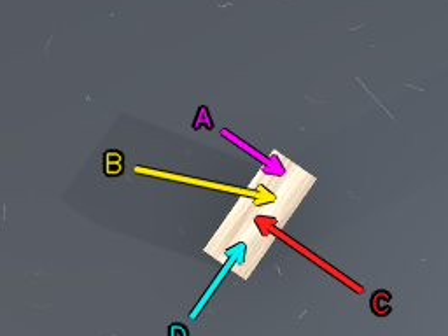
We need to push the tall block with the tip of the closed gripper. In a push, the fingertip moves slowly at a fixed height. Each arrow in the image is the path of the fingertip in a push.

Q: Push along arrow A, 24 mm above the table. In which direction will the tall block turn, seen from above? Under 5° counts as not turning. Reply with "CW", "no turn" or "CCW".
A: CW

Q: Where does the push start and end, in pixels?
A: From [223, 131] to [280, 171]
